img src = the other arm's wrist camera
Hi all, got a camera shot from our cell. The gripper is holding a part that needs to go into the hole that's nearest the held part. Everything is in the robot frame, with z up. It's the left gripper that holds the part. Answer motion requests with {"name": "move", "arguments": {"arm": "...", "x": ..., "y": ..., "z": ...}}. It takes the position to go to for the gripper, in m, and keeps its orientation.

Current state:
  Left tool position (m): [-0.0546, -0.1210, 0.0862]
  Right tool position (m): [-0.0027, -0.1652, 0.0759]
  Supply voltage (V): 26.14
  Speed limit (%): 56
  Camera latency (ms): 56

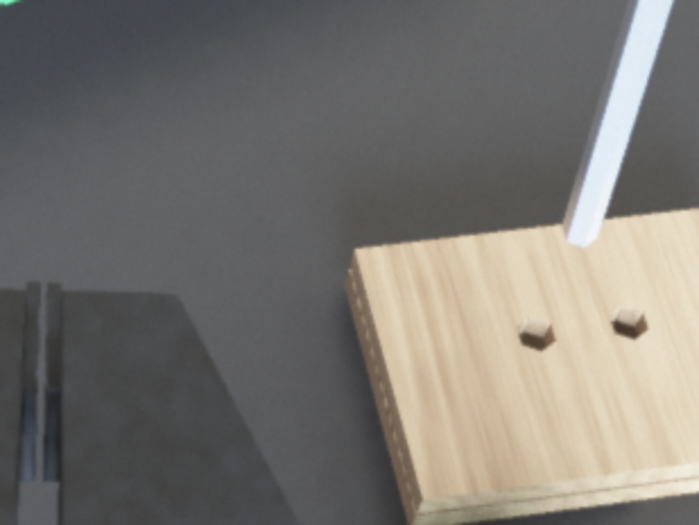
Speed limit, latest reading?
56%
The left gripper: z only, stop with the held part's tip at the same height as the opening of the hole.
{"name": "move", "arguments": {"arm": "left", "x": -0.0546, "y": -0.1210, "z": 0.0673}}
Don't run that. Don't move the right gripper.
{"name": "move", "arguments": {"arm": "right", "x": -0.0027, "y": -0.1652, "z": 0.0759}}
